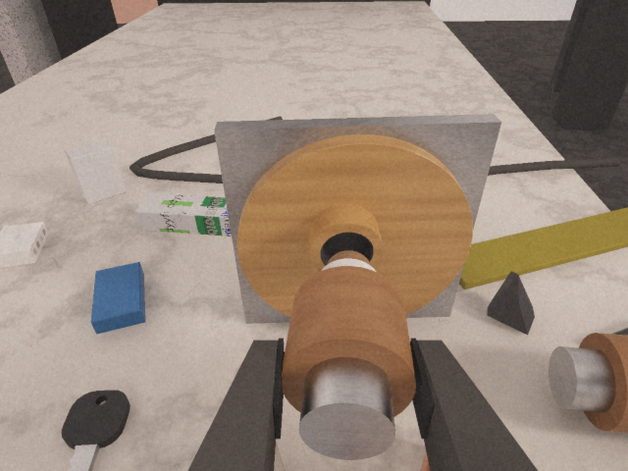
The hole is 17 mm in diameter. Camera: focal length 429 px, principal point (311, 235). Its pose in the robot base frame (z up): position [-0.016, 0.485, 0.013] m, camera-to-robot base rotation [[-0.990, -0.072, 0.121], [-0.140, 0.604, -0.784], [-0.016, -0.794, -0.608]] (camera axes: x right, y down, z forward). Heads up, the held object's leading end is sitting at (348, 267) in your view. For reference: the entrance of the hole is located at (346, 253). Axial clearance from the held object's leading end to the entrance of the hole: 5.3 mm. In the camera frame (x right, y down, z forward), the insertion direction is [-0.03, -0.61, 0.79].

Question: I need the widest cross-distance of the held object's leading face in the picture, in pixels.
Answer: 42 px

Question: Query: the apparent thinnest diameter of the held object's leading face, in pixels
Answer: 33 px

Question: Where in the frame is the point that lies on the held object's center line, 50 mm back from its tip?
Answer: (347, 394)

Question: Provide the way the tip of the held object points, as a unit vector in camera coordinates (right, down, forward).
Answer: [0.08, -0.54, 0.84]

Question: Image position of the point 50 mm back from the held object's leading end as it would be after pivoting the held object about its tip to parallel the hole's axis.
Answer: (368, 404)

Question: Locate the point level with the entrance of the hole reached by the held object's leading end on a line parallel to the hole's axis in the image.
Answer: (347, 257)

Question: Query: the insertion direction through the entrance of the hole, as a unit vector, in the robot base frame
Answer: [0.17, -0.99, 0.00]

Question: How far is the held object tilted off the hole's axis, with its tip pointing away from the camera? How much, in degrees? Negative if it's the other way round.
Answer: 6

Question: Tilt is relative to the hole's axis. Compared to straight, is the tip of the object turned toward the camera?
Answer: No

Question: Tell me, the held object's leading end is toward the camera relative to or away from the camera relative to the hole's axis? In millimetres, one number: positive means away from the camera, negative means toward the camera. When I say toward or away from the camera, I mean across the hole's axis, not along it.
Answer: 2

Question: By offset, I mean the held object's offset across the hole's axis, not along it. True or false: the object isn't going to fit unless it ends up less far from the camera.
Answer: True

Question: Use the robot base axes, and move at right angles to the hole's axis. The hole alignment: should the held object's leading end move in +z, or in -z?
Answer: +z

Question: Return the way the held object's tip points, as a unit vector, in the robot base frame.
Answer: [0.06, -0.99, -0.08]

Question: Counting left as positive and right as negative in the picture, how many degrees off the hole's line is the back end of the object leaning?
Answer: 5°

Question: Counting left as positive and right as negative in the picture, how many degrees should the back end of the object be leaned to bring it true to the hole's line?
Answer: -5°
